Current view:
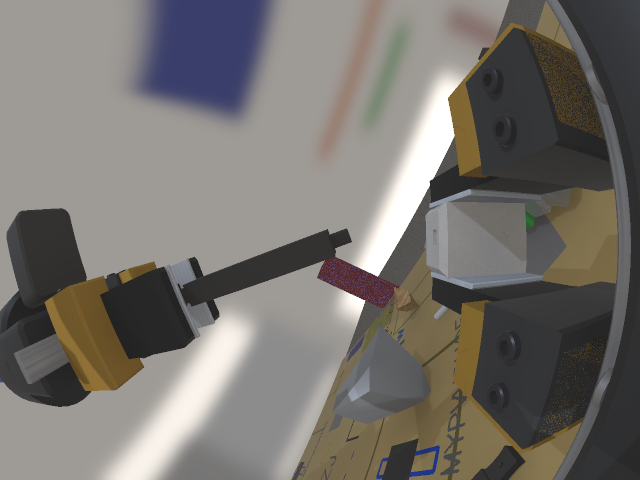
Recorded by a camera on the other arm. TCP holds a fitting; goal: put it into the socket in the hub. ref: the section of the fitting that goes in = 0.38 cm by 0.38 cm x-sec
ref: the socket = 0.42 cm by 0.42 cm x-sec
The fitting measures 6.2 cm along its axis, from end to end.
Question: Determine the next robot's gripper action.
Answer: Tilt the fitting's back end 19° up in the image and 4° away from the camera, pivoting on its tip. Roll it 6° counterclockwise, as seen from its back end. Shift the fitting 1.1 mm down in the image. Then push it straight in.

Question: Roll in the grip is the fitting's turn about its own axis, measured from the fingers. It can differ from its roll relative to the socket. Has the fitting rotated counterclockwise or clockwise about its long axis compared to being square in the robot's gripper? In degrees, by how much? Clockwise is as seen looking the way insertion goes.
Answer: Unclear from this view: somewhere between 7° clockwise and 26° counterclockwise. I'd look again from closer, or from another side.
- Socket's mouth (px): (434, 237)
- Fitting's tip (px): (349, 234)
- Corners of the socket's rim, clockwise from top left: (432, 229), (436, 229), (436, 245), (433, 244)
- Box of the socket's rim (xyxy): [432, 229, 436, 245]
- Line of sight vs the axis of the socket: 75°
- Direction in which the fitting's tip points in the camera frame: [0.93, -0.35, -0.09]
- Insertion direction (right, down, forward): [0.99, -0.02, -0.17]

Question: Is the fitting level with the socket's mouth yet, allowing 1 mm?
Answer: No
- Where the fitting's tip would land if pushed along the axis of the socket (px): (434, 233)
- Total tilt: 20°
